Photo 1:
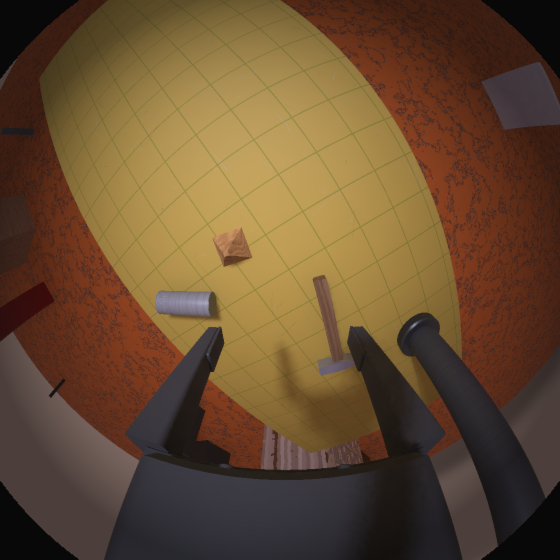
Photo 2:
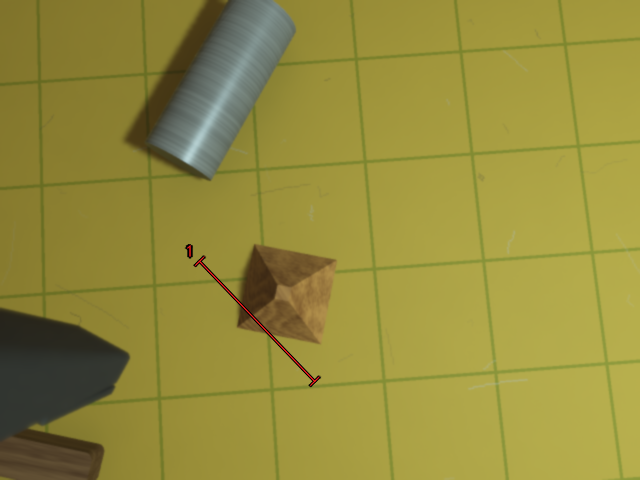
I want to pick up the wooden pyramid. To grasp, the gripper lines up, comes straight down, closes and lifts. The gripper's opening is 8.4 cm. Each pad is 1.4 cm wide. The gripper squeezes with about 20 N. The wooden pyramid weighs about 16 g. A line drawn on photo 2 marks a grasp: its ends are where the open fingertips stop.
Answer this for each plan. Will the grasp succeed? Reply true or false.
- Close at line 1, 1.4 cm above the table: false
